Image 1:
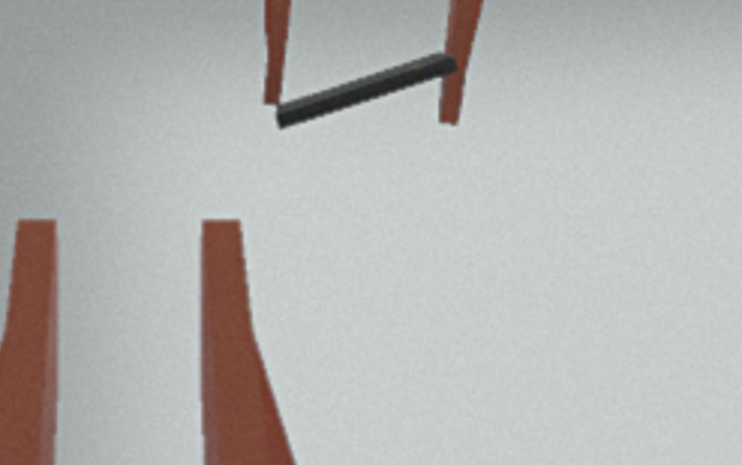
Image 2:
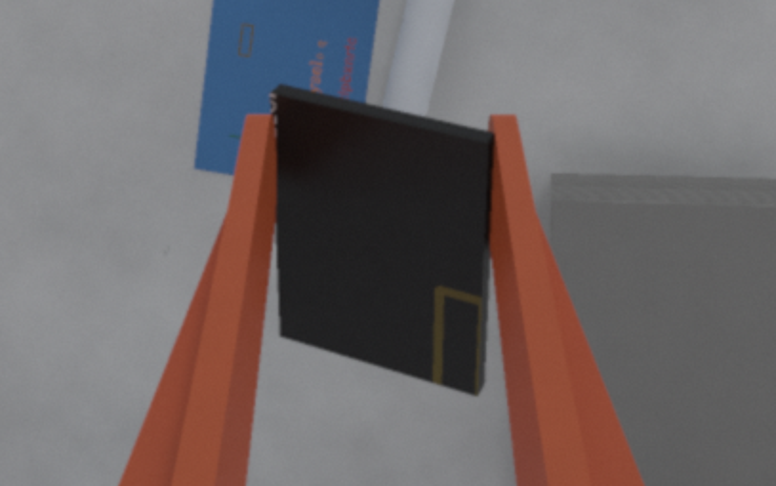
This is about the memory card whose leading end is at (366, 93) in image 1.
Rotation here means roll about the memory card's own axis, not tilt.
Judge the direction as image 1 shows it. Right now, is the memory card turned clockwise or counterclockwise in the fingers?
Counterclockwise
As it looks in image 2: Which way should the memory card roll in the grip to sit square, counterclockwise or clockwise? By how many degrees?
25° counterclockwise
